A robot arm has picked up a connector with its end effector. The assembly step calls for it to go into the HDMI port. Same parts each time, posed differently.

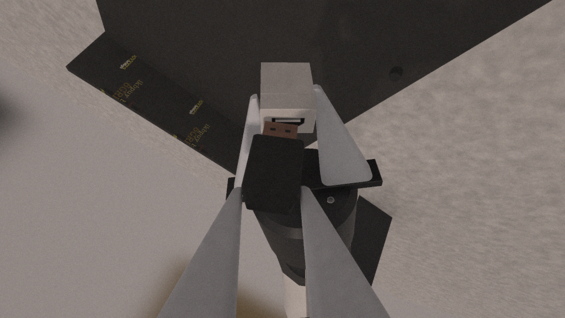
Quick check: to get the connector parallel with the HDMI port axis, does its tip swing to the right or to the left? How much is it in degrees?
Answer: 9.1 degrees left
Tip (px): [281, 126]

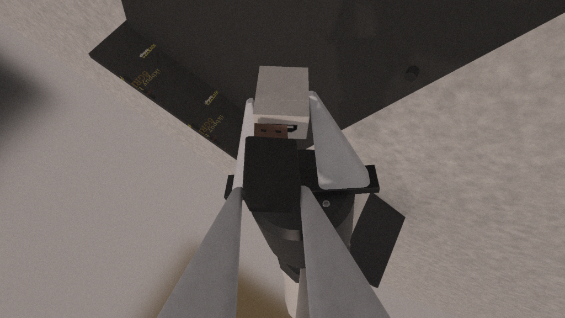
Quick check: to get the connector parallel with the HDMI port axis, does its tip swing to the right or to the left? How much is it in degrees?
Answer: 4.2 degrees right
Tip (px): [270, 127]

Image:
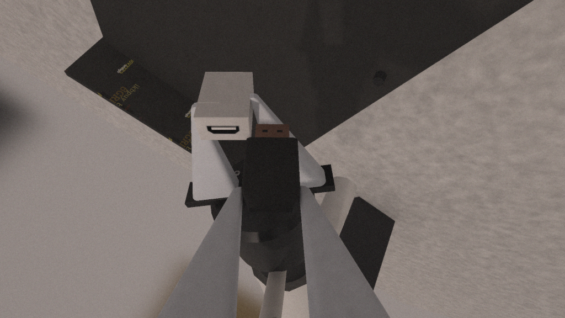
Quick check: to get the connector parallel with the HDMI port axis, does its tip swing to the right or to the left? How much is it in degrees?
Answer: 0.9 degrees left
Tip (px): [272, 127]

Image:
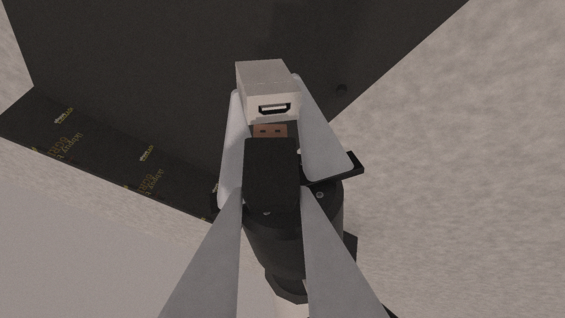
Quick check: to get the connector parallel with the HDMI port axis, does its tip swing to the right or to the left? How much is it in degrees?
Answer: 14.9 degrees left
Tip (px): [270, 127]

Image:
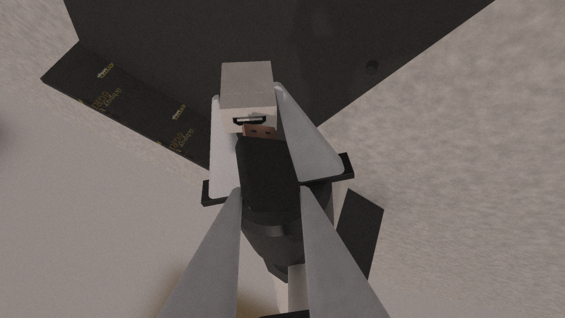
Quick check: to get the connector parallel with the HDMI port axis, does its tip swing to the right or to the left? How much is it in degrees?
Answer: 5.9 degrees right
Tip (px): [257, 128]
